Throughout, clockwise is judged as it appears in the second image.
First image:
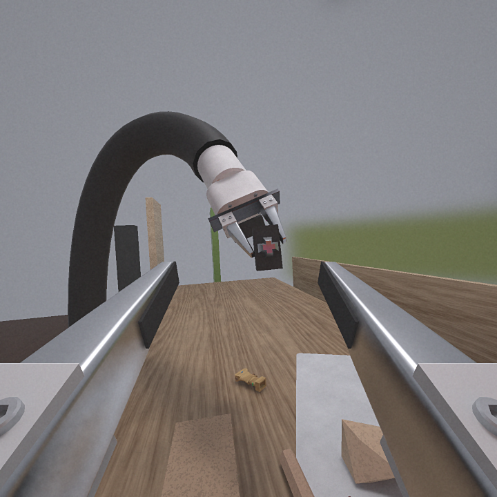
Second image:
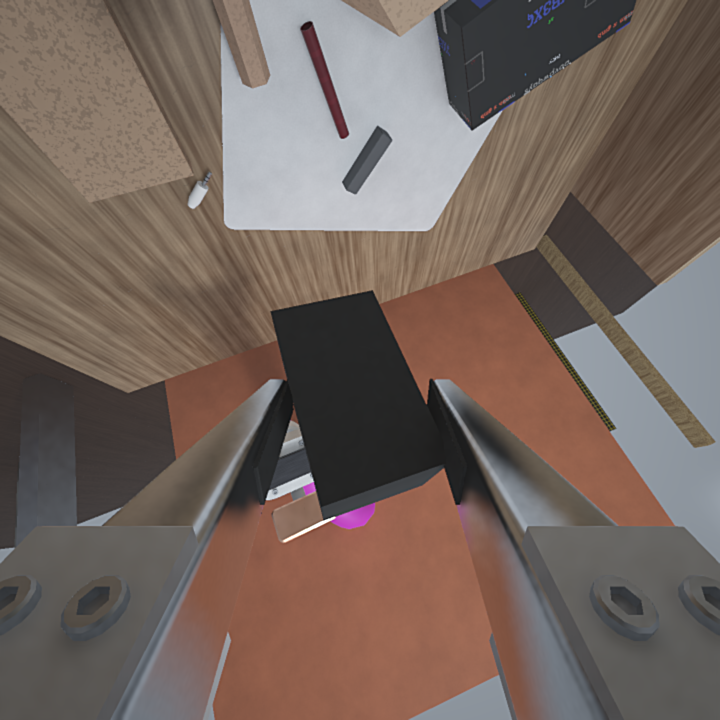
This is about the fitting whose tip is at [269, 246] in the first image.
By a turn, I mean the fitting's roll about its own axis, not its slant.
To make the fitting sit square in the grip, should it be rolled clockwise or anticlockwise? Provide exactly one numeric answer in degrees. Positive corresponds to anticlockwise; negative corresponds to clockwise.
-19
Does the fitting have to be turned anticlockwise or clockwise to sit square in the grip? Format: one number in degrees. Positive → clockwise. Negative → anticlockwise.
19
